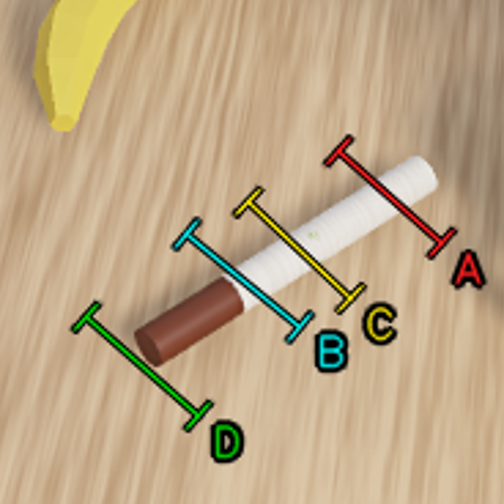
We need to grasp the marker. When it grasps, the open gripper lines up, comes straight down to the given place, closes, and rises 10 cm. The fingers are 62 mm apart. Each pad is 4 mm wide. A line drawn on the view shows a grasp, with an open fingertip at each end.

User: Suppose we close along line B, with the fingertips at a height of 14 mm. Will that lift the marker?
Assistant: No.
